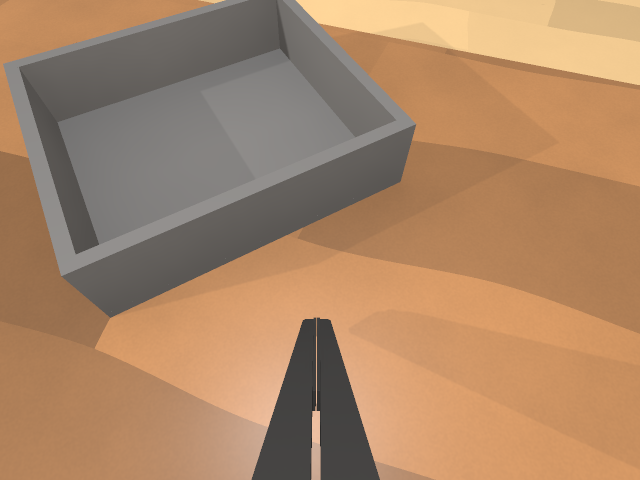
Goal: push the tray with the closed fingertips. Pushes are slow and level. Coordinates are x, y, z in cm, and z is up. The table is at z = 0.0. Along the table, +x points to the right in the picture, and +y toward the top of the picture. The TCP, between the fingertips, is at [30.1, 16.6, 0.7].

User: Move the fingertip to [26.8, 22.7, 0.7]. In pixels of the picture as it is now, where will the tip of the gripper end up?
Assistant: [216, 147]

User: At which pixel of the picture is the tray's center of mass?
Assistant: [211, 134]

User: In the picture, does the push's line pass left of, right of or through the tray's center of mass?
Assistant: Through it

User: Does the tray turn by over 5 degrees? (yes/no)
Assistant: no

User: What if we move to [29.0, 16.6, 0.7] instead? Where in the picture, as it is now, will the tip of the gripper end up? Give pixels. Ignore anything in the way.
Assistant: [273, 326]
